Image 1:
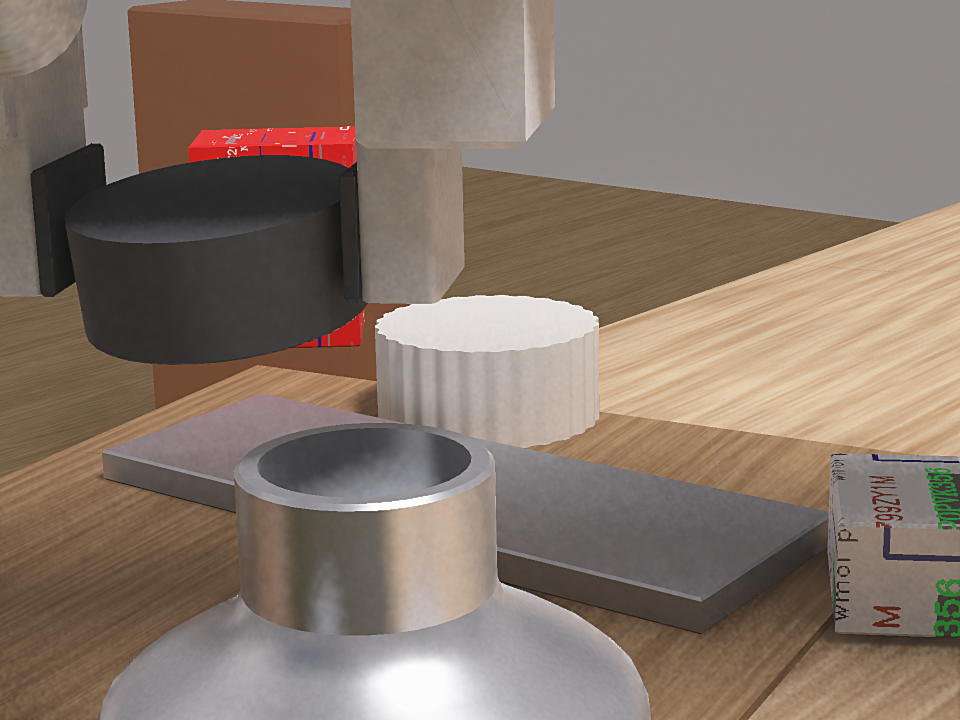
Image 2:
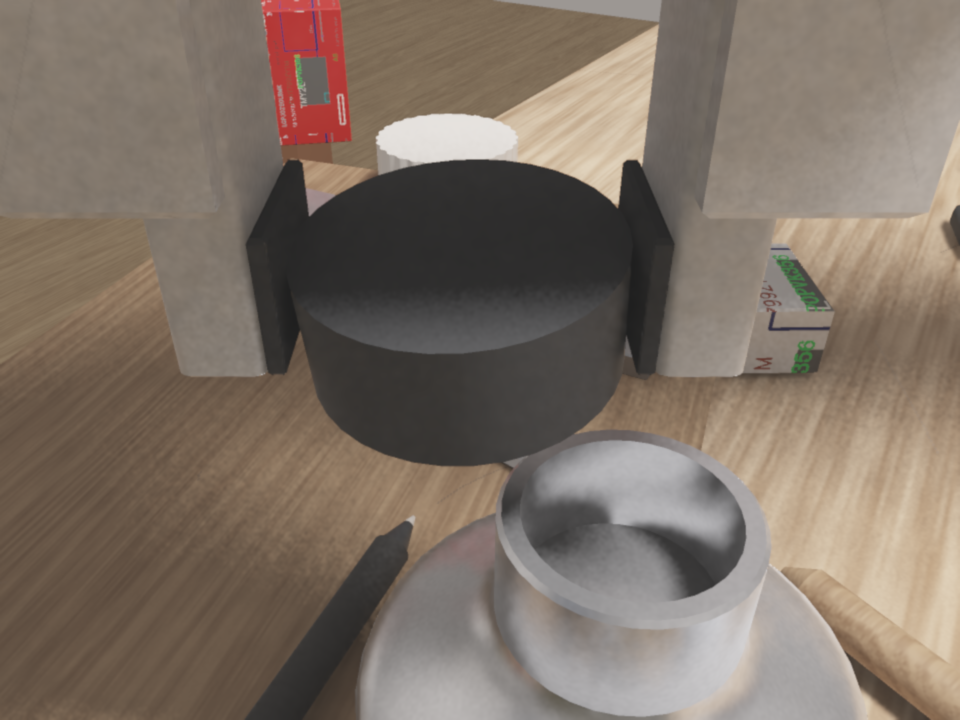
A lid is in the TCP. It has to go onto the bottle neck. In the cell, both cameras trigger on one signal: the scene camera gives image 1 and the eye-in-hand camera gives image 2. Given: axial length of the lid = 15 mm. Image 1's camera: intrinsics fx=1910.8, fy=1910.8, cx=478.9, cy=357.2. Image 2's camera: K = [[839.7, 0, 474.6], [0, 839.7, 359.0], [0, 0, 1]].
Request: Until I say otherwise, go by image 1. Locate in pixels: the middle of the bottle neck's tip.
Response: [364, 460]
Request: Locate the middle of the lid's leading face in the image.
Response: [229, 311]
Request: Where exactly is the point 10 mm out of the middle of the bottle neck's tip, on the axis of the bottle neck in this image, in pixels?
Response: [361, 380]
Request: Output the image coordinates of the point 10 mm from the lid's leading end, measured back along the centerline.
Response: [217, 234]
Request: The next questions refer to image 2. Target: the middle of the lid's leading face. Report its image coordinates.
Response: [467, 351]
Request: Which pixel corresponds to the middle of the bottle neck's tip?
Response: [631, 512]
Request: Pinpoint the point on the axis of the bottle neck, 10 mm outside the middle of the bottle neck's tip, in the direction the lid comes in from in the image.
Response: [641, 446]
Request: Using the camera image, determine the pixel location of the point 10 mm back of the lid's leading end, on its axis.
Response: [461, 280]
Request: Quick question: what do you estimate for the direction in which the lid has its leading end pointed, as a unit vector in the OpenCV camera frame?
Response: [0.06, 0.75, 0.66]
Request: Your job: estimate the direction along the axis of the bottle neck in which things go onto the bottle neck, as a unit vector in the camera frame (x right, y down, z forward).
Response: [0.00, 0.82, 0.57]
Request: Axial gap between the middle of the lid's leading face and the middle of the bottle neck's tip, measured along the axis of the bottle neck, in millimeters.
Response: 15 mm
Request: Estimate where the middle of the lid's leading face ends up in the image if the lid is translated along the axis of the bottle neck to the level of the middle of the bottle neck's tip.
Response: [468, 454]
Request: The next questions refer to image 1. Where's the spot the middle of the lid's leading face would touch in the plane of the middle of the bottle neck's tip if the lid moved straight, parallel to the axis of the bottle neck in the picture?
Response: [236, 430]
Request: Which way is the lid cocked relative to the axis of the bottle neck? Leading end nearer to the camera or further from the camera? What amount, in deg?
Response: 5° further
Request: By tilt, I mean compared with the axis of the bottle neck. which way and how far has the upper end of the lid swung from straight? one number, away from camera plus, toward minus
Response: -5°
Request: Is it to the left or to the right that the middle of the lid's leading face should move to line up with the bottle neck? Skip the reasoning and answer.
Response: Right
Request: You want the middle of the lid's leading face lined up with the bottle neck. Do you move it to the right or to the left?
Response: Right
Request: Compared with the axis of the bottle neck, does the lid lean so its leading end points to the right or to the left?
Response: Right
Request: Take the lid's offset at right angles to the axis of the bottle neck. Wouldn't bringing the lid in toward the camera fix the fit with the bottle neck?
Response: Yes
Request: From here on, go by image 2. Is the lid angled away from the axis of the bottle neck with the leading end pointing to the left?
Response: No
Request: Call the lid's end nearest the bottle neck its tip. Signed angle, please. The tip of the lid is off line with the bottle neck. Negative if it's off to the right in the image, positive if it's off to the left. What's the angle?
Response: -3°
